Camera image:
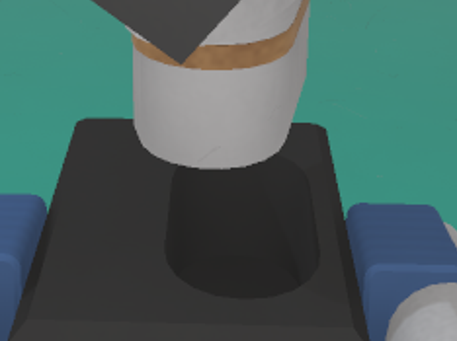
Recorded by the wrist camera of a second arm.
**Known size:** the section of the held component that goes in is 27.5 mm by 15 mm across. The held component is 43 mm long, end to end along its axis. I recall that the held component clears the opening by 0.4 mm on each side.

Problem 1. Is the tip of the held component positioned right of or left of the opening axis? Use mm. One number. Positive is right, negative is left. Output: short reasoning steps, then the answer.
Tip at (225, 105), opening at (241, 213)
Gap along the axis ≈ 12.9 mm
Pushed straight in, it lands at (222, 213)
Its miss has a component of 19.3 px left
Scale that way ≈ 9.3 px/mm
Offset = 19.3 / 9.3 = 2.1 mm
Answer: -2.1
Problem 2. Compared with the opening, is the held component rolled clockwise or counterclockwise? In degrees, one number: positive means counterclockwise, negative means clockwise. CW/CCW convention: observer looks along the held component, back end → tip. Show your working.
Across its tip, its midline runs from (158, 98) to (293, 112)
Matched to the opening, that would run from (156, 104) to (294, 106)
So it's rolled about 12° clockwise
Answer: -12
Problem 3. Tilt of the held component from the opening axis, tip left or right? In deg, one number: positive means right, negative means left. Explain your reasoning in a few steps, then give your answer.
Tip at (225, 105)
10 mm back along its center line: (227, 14)
If it were straight, that would be at (228, 15)
The difference has a component of 1.2 px left
At about 10.04 px/mm, that's 1.2 / 10.04 = 0.1 mm
Its back end leans asin(0.1 / 10) = 1° that way, so its tip points right
Answer: 1
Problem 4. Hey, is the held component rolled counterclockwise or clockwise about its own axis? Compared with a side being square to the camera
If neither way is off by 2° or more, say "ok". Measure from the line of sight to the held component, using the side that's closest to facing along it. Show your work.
Across its tip, its midline runs from (158, 98) to (293, 112)
Square to the camera, that would run from (156, 104) to (294, 106)
So it's rolled about 11° clockwise
Answer: Clockwise
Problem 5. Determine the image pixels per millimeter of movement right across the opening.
9.3
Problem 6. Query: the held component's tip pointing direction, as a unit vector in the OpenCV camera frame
[-0.01, 0.95, 0.32]
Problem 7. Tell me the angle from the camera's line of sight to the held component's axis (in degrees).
64°
